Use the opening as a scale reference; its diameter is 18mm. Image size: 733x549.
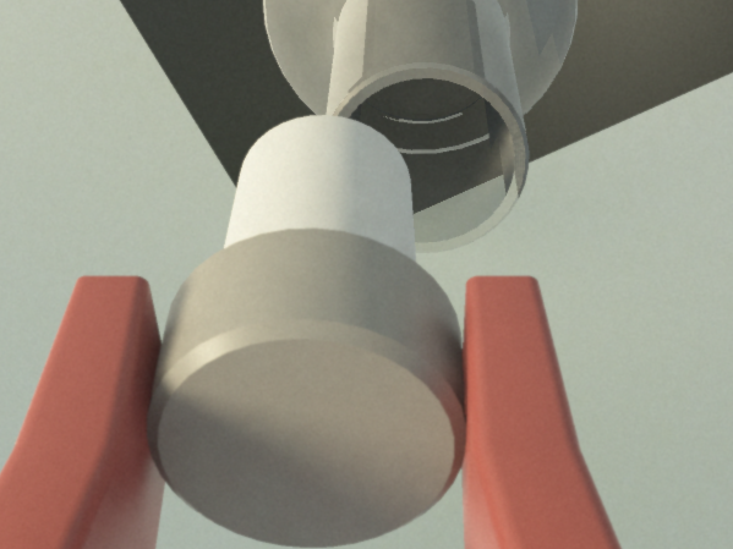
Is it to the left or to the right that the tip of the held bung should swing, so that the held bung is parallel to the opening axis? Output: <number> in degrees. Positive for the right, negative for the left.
0.7
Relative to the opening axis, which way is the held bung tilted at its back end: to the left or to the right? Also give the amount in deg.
Right, 0.7°
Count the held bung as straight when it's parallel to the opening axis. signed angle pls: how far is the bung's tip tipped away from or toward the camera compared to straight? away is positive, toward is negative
-8.6°
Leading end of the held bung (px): (325, 189)
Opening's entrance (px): (425, 163)
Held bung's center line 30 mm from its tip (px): (309, 404)
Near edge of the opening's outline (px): (430, 78)
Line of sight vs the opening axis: 24.8°
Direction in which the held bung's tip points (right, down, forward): [0.00, -0.64, 0.76]
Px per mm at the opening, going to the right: 10.0
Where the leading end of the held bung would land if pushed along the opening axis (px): (328, 161)
